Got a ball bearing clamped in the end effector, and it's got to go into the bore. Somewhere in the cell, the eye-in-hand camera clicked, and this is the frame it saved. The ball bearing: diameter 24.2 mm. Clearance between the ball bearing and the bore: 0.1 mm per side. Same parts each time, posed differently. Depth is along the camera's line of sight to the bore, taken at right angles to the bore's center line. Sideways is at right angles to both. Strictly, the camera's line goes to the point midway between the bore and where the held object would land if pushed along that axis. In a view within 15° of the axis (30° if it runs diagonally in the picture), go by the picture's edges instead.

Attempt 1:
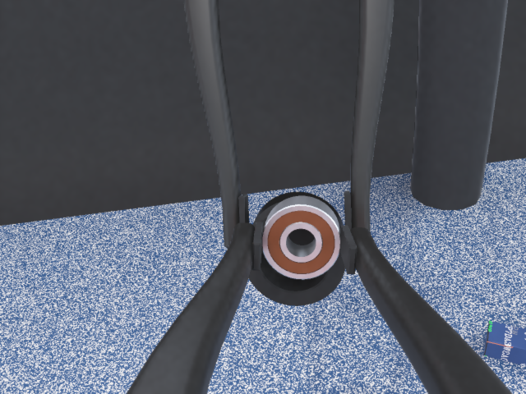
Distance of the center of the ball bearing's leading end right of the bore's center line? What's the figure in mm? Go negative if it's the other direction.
+1.0
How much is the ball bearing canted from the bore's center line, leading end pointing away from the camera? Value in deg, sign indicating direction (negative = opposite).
+1.0
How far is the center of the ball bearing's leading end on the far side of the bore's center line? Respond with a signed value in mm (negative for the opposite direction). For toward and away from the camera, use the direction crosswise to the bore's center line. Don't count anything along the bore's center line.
-13.2
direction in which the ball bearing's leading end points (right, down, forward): [0.10, -0.26, 0.96]

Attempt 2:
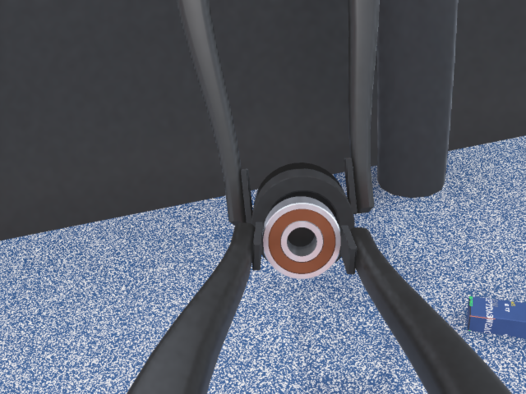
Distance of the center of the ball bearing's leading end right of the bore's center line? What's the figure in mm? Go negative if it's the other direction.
-1.0
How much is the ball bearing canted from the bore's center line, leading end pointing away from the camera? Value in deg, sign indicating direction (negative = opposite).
+3.3
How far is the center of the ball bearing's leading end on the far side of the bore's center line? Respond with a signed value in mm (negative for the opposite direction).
-1.6
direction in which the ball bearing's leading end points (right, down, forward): [0.03, -0.19, 0.98]

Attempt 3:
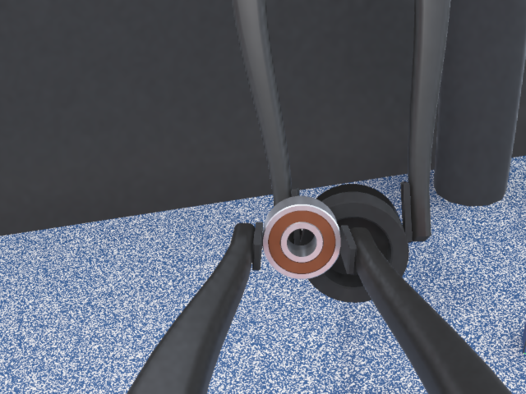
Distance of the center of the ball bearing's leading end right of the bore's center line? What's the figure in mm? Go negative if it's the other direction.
-17.3
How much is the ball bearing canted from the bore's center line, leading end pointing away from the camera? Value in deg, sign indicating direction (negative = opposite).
+1.2
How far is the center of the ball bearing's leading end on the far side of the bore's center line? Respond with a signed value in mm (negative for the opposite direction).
-7.5
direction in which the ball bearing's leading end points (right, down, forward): [0.03, -0.25, 0.97]

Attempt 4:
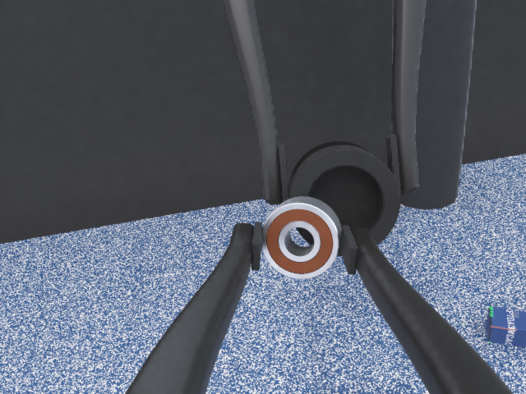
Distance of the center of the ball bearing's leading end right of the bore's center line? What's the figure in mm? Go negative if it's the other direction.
-13.3
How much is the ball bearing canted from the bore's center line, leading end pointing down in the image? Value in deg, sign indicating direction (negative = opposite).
+0.4
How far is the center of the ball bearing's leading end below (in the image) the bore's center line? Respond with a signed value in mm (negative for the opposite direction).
+9.1
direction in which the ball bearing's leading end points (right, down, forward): [0.21, -0.20, 0.96]

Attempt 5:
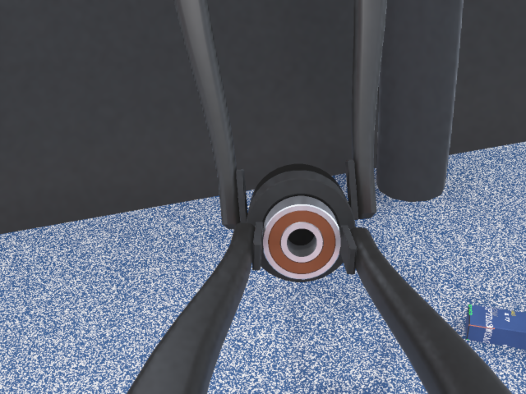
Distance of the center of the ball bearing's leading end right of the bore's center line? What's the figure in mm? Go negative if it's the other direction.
0.0
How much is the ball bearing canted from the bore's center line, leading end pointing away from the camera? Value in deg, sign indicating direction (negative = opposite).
0.0
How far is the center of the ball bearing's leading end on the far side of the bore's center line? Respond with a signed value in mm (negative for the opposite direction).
0.0
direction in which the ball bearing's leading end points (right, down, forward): [0.03, -0.25, 0.97]

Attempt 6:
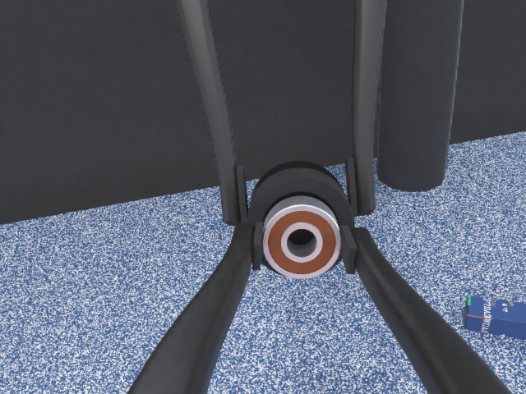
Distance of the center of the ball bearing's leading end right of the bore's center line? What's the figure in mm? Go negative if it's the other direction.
0.0
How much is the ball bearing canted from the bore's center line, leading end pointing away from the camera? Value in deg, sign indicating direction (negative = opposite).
+0.3
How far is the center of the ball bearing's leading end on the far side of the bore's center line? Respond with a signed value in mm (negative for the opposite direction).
0.0
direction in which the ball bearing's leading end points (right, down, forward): [0.03, -0.27, 0.96]

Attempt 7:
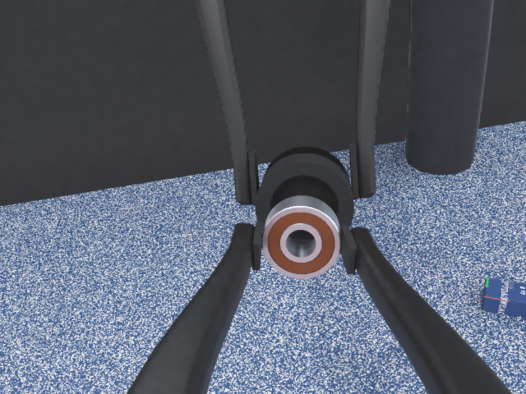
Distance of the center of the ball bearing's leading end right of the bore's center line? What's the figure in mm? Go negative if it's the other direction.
0.0
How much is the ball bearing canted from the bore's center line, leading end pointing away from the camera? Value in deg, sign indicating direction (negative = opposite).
0.0
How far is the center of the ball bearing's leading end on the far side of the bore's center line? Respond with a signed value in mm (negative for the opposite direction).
0.0
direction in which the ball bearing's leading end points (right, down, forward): [0.10, -0.31, 0.94]

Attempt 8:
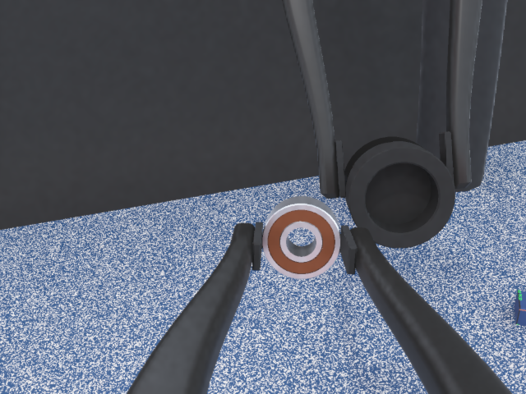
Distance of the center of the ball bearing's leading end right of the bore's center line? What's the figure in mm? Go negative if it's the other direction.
-34.4
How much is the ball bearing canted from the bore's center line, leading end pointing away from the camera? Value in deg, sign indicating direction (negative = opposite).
+2.2
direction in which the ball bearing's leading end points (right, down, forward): [0.09, -0.23, 0.97]
